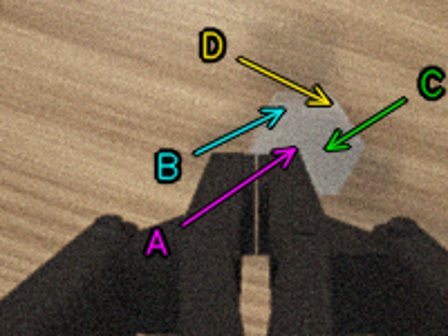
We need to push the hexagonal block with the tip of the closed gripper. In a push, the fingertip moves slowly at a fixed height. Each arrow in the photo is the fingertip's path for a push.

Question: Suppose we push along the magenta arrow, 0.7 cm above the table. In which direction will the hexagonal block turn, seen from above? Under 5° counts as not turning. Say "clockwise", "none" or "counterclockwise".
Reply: none
